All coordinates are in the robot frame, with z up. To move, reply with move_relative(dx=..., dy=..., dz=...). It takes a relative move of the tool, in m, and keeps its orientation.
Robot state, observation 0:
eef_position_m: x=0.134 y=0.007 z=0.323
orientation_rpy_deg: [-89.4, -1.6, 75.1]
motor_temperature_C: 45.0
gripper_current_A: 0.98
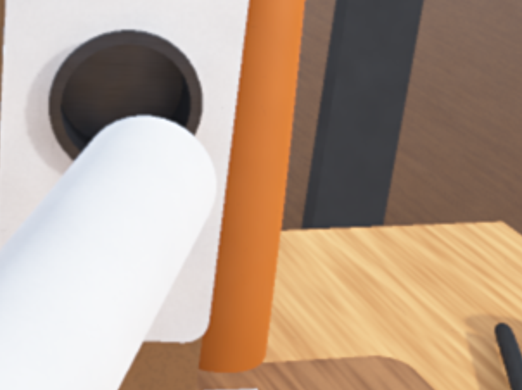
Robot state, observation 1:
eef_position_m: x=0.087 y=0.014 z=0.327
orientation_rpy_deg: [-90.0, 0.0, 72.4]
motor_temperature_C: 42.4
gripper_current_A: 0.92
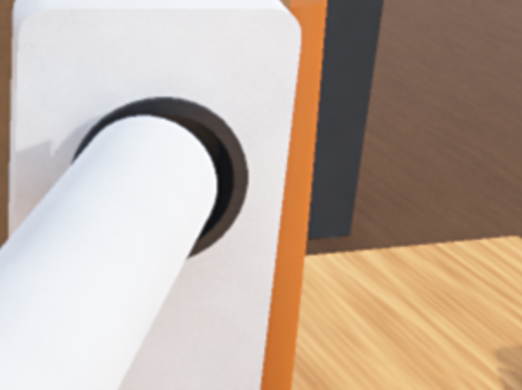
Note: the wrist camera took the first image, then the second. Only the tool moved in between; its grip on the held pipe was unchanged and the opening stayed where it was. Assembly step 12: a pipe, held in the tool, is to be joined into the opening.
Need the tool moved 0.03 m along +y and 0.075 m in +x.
move_relative(dx=0.075, dy=0.030, dz=0.000)
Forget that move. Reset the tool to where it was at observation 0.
move_relative(dx=0.047, dy=-0.007, dz=-0.004)
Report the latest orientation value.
[-90.0, 0.0, 72.4]
